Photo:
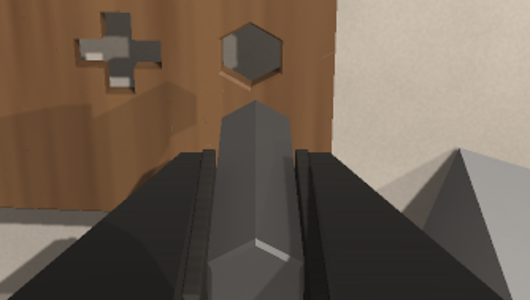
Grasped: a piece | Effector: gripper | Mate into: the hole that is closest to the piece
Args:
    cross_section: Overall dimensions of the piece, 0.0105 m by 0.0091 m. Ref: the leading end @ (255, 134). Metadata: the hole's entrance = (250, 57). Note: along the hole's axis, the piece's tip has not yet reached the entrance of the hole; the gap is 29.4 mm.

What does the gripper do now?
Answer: Tilt the piece's rear end 3.4° to the left and 3.7° further from the camera, pivoting on its leading end. Move the piece 3 mm to the left. Then guide it straight in.
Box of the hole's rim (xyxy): [220, 26, 279, 86]
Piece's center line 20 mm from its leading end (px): (255, 204)
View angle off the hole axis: 21.3°
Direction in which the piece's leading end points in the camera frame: [0.00, -0.32, 0.95]
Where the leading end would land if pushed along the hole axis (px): (267, 57)
